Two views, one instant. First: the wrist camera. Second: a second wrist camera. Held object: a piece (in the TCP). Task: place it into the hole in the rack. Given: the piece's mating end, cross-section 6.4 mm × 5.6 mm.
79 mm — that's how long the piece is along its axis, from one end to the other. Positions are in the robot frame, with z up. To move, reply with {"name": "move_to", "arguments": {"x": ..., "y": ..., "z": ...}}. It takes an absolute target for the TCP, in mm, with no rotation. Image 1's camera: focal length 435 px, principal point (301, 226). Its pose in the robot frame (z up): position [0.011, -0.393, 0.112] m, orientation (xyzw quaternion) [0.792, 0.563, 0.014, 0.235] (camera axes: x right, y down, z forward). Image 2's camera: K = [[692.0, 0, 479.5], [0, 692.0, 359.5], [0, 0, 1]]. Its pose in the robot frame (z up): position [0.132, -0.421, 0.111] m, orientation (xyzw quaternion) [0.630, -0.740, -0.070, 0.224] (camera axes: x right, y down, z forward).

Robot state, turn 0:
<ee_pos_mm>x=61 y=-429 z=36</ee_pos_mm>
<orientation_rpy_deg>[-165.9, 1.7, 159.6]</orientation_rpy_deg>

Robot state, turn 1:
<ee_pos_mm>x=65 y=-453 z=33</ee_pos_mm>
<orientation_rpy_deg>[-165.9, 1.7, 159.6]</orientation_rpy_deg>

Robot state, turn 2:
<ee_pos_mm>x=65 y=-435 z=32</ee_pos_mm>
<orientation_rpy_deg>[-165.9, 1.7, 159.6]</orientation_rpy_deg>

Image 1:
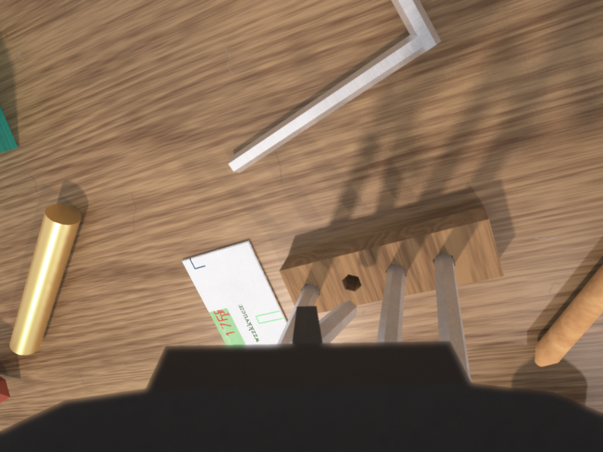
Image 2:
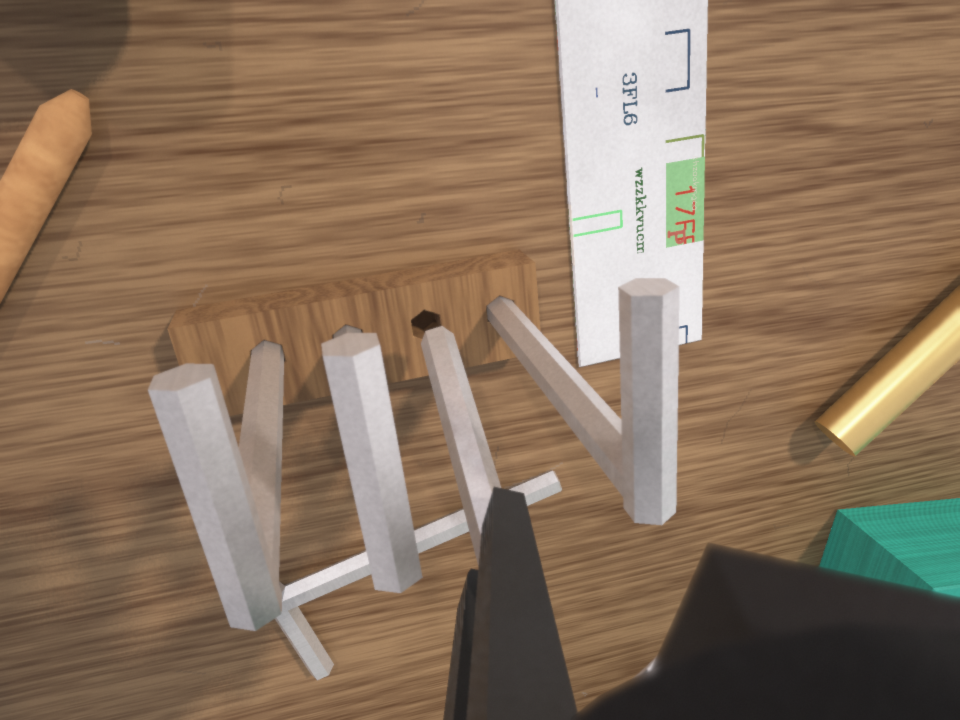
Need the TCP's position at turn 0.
x=61 y=-429 z=36
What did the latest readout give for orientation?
[-165.9, 1.7, 159.6]
